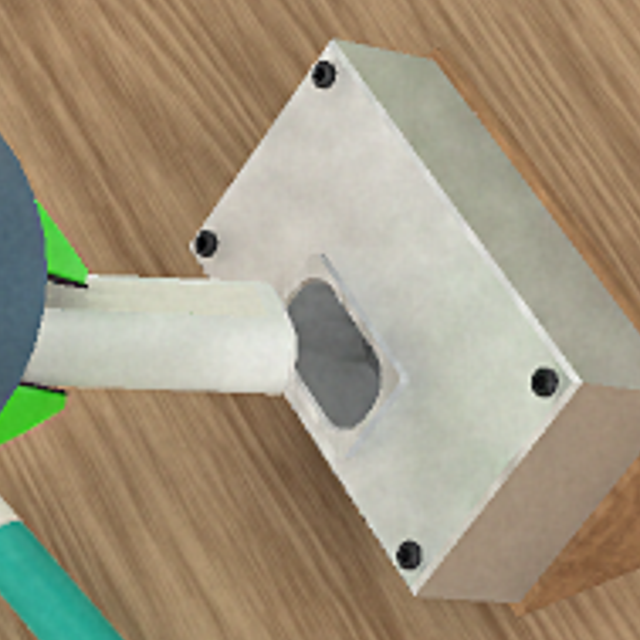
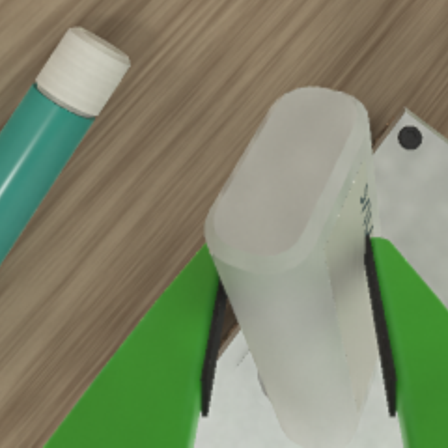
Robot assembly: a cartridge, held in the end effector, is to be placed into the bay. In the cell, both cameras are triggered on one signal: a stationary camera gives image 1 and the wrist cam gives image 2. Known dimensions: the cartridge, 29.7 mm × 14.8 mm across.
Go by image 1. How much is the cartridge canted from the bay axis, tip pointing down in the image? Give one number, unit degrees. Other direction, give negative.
-5
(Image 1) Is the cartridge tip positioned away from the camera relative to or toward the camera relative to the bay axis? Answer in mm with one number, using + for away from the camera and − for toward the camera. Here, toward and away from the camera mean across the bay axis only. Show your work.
Tip at (281, 337), bay at (327, 354)
Gap along the axis ≈ 16.1 mm
Pushed straight in, it lands at (341, 345)
Its miss has a component of 12.5 px toward the camera
Scale that way ≈ 3.52 px/mm
Offset = 12.5 / 3.52 = 3.6 mm
Answer: -3.6
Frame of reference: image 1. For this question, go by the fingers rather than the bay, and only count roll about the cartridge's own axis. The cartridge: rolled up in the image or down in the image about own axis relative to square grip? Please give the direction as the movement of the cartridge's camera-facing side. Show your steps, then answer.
Across its tip, its midline runs from (278, 365) to (285, 309)
Square in the fingers, that would run from (280, 368) to (282, 307)
So it's rolled about 24° down in the image
Answer: Down
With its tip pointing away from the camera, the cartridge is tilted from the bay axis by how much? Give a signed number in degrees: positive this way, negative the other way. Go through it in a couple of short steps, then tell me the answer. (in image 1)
If it were straight, the cartridge would be seen about 47° from end-on
It's seen about 78° from end-on
Its back end leans 78 - 47 = 31° away from the camera, so its tip points toward the camera
Answer: -31
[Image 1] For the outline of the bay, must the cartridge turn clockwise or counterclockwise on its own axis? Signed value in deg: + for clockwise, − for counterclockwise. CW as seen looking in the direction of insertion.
17
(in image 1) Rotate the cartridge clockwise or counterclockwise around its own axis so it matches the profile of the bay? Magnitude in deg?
17 degrees clockwise
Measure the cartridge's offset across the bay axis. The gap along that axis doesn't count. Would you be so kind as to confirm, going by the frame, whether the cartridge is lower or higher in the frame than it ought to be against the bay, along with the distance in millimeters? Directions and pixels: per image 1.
Higher, 2.1 mm
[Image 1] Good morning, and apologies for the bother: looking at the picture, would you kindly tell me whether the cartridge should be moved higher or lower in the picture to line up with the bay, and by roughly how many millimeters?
Lower, by 2.1 mm
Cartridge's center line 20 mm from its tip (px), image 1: (180, 333)
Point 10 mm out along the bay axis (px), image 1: (290, 349)
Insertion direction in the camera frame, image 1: [0.76, 0.11, 0.64]
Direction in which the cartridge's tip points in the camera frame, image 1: [0.98, 0.04, 0.17]
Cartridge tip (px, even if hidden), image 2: (337, 368)
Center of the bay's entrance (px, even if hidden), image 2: (327, 337)
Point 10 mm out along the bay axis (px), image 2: (326, 343)
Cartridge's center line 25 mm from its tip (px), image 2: (322, 304)
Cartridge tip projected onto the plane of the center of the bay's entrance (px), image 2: (337, 355)
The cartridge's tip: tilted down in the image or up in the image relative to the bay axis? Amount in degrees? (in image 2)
30 degrees down
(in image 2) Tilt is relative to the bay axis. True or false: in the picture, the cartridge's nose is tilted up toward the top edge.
False
